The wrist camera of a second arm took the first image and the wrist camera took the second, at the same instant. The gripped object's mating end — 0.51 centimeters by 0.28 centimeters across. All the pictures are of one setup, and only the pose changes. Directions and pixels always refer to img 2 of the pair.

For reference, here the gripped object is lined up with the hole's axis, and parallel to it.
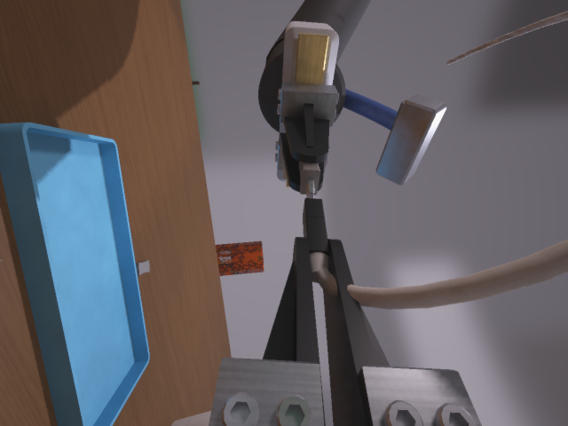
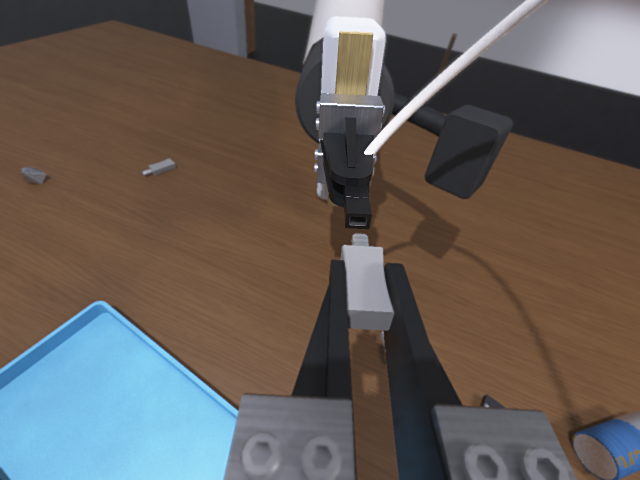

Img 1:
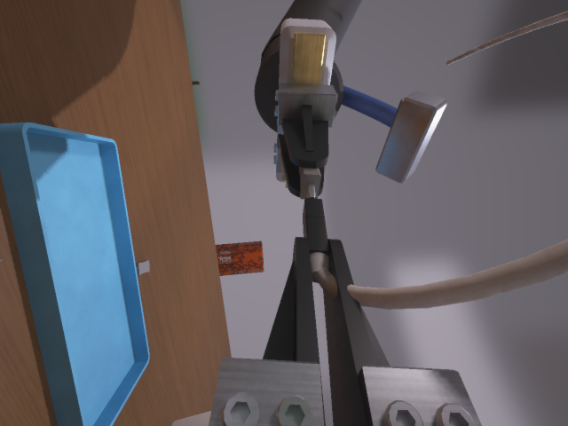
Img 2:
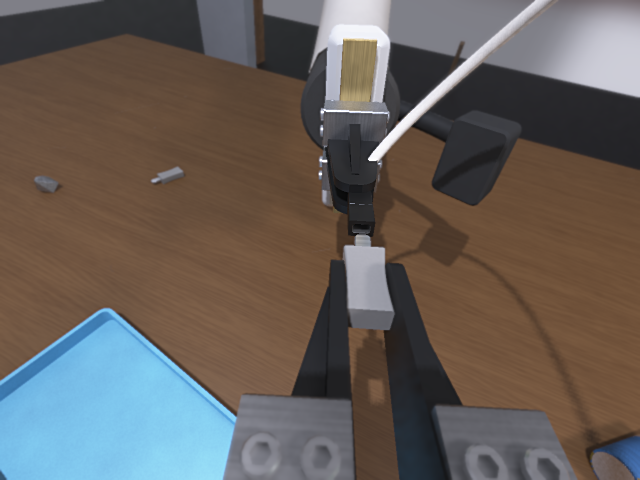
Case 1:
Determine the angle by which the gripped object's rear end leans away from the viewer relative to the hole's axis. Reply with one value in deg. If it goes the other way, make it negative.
0
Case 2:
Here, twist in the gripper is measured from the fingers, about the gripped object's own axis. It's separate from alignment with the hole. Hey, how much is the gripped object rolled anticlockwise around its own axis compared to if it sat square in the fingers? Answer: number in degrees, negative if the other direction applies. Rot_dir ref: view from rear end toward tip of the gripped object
1
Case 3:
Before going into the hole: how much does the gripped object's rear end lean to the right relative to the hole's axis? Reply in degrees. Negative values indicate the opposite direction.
0
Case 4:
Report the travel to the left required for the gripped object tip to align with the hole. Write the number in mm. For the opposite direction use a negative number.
0.0
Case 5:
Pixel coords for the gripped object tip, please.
(362, 236)
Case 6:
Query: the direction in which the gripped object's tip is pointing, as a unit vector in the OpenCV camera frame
[0.07, -0.62, 0.78]

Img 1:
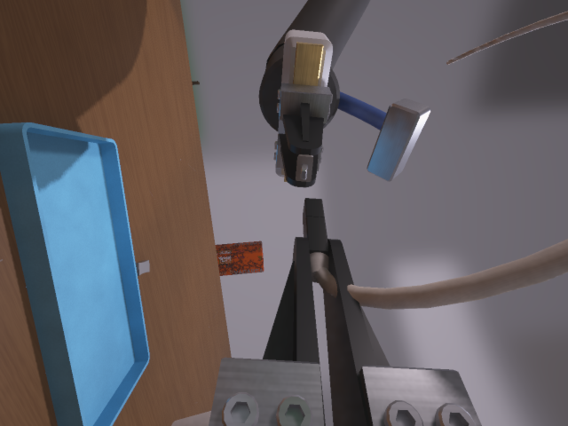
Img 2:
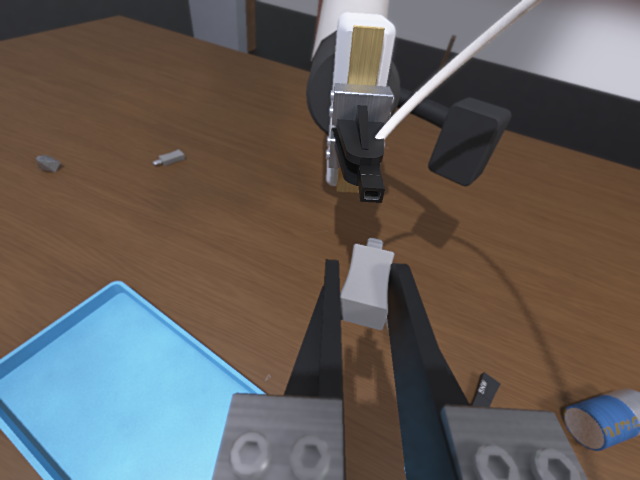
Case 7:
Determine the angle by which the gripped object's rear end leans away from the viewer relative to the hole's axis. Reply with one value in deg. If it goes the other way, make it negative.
-9
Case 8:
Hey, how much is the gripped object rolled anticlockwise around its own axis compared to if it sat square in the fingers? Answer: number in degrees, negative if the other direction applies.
-3
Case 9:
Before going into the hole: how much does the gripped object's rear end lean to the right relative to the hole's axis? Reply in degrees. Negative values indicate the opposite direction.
-11
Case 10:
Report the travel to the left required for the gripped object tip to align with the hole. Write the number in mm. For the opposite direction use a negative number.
-1.4
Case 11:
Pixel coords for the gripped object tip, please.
(375, 241)
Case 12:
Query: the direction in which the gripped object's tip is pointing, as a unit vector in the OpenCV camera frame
[0.26, -0.54, 0.80]
